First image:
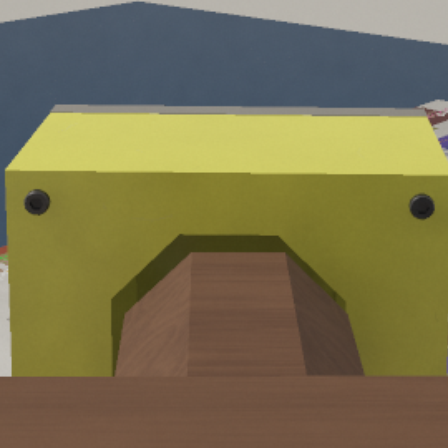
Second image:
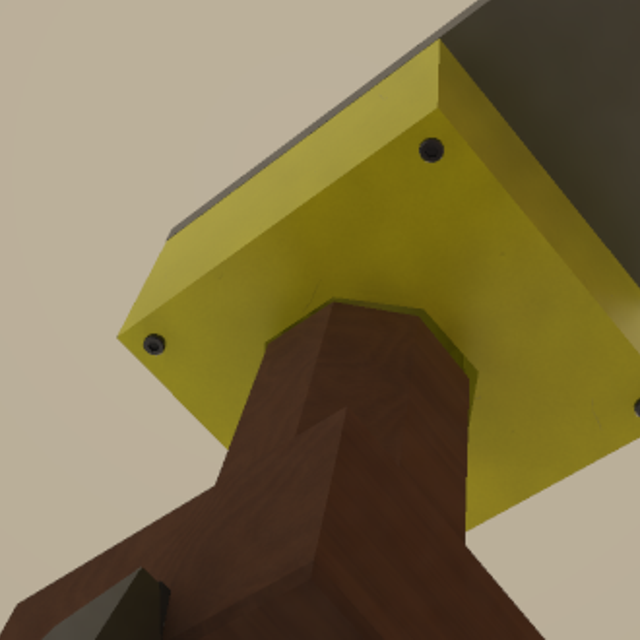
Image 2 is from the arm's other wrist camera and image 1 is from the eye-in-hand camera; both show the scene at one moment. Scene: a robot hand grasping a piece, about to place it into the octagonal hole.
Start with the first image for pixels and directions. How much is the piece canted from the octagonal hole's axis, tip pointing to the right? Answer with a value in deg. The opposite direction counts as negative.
-3.7

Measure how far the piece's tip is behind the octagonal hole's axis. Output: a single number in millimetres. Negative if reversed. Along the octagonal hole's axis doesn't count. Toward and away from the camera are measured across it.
0.4

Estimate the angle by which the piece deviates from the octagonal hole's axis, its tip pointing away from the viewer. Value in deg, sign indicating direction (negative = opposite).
0.0
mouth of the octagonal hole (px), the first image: (228, 346)
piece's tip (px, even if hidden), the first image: (235, 355)
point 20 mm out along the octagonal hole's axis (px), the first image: (222, 399)
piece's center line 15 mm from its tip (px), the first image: (238, 395)
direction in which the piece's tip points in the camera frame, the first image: [-0.06, -0.19, 0.98]
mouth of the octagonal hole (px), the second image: (366, 393)
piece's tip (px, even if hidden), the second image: (363, 394)
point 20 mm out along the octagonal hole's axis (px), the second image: (358, 459)
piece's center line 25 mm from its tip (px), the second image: (347, 474)
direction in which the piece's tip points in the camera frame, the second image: [0.15, -0.35, 0.92]
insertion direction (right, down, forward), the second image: [0.11, -0.40, 0.91]
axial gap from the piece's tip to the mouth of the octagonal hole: 2.4 mm
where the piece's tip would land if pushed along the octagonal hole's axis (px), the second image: (364, 387)
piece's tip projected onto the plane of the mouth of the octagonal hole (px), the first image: (236, 348)
